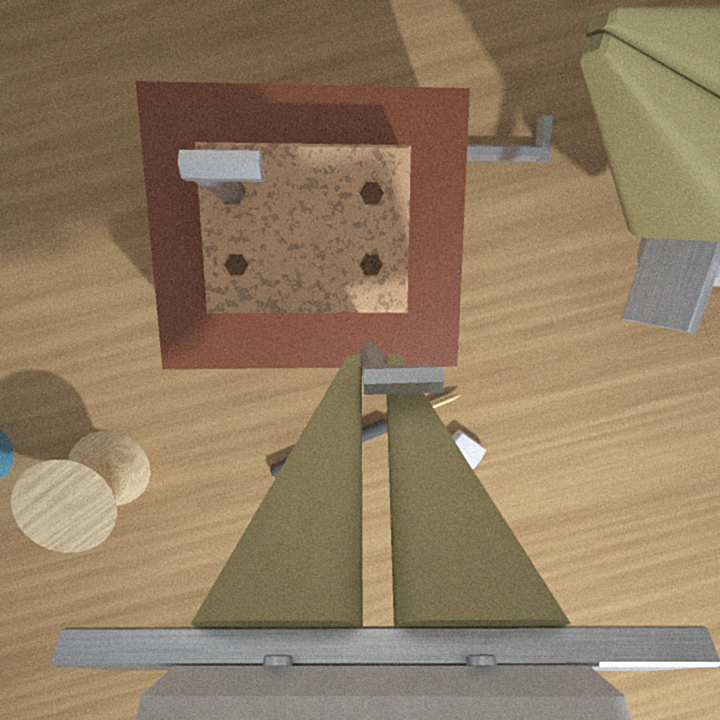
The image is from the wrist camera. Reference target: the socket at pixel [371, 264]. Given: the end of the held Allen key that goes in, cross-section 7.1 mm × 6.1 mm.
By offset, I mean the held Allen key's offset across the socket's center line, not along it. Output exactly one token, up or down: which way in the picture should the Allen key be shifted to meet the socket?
up

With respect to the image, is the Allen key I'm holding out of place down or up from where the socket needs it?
down

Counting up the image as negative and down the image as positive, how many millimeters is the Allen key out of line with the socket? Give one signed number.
+27 mm

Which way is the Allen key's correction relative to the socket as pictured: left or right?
Right
